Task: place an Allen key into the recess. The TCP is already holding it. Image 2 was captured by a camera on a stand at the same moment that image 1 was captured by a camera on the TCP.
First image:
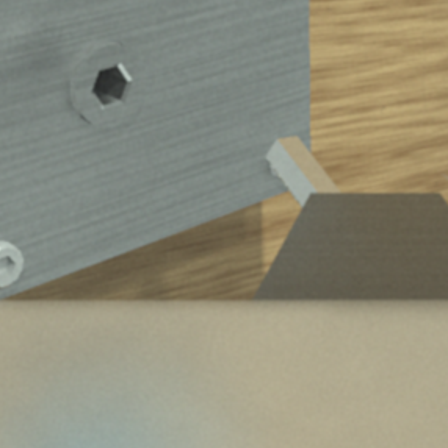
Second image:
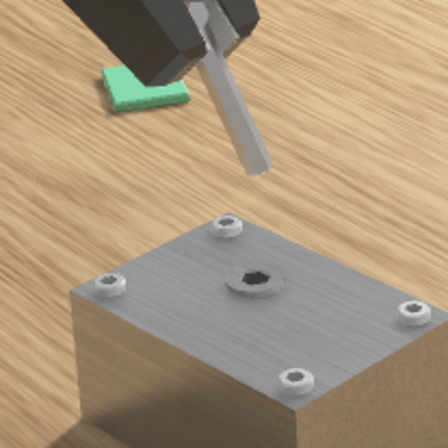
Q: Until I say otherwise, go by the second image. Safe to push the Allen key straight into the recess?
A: Not yet. Tilt the Allen key's tail end 20° to the right and 7° nearer to the camera, pivoting on its tip. Shift the Allen key 2.2 mm to the left and 7.6 mm further from the camera. Then slide it straight in.
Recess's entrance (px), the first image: (112, 86)
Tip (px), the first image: (284, 151)
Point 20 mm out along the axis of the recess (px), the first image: (205, 126)
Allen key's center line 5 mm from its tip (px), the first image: (300, 172)
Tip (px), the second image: (260, 170)
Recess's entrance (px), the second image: (255, 276)
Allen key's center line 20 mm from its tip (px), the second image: (217, 77)
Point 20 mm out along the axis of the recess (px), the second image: (249, 184)
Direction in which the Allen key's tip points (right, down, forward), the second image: [0.39, 0.88, 0.26]
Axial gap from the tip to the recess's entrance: 26.7 mm
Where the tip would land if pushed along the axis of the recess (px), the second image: (267, 296)
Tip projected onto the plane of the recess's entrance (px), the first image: (156, 98)
